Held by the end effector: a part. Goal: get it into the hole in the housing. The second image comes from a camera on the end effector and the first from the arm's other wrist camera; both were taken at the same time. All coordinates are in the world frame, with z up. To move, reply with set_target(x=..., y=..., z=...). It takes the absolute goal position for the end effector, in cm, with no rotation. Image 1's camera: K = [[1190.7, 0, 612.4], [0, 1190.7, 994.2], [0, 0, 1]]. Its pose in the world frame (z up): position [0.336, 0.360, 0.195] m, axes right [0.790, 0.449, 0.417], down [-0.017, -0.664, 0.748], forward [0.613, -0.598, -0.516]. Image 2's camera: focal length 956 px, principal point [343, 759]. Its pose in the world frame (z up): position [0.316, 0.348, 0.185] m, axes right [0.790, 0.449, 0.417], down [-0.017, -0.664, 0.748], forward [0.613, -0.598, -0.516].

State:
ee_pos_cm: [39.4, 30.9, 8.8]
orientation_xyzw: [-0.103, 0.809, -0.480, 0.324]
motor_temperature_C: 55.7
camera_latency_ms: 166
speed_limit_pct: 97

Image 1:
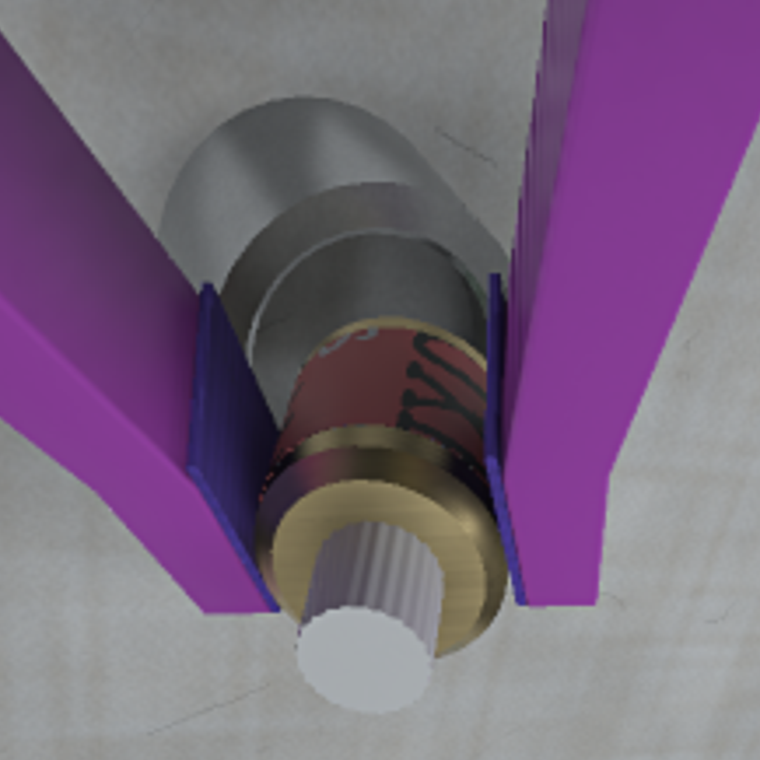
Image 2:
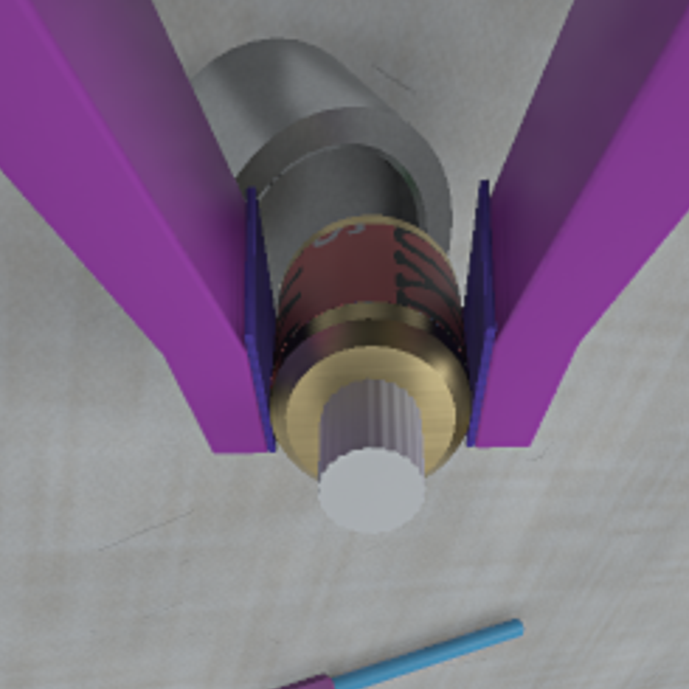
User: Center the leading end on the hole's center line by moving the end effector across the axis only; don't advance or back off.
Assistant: set_target(x=39.5, y=30.8, z=8.8)
